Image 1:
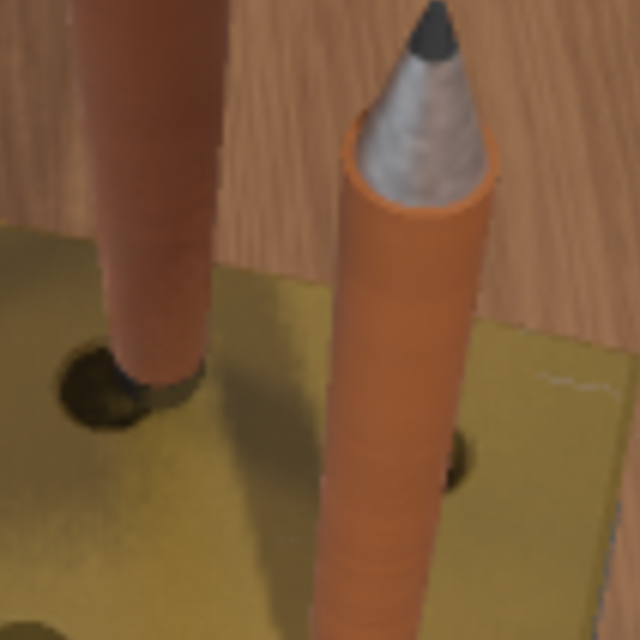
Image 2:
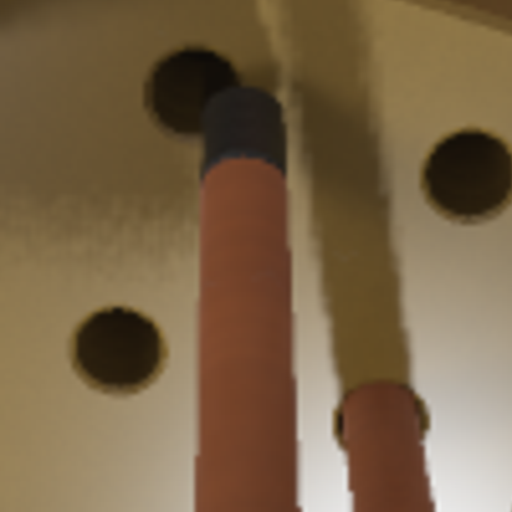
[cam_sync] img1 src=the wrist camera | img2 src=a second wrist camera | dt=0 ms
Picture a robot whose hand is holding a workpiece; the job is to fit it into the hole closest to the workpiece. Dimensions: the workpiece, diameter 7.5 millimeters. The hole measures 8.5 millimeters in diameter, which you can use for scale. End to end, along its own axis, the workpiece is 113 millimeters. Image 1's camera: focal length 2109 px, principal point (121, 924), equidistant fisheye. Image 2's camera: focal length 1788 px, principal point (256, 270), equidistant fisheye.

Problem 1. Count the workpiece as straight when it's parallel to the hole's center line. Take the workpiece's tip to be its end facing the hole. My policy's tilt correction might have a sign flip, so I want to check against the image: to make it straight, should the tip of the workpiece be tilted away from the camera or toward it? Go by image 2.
The tip should be tilted away from the camera.

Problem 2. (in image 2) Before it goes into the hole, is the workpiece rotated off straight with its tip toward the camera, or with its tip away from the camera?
It's rotated with its tip toward the camera.

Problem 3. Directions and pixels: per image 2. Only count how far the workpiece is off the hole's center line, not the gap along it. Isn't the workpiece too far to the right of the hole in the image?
Yes

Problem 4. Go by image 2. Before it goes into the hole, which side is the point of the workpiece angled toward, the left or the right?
It's angled toward the left.

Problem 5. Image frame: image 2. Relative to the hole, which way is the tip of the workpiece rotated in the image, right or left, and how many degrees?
Left, 2 degrees
